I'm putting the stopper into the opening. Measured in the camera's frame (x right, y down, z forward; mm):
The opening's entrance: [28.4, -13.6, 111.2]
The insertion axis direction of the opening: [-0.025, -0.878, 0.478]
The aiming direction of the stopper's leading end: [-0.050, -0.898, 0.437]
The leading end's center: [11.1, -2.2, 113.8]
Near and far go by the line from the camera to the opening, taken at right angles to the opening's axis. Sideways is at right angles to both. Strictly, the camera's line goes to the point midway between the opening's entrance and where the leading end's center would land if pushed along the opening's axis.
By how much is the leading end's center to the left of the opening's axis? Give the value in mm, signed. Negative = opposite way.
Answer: 18.8
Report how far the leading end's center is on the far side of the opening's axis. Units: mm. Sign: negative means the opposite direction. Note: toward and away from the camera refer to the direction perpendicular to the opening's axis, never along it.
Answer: 3.7
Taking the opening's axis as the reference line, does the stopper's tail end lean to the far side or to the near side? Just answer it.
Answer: Far side
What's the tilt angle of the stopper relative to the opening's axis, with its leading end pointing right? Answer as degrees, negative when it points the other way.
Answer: -1
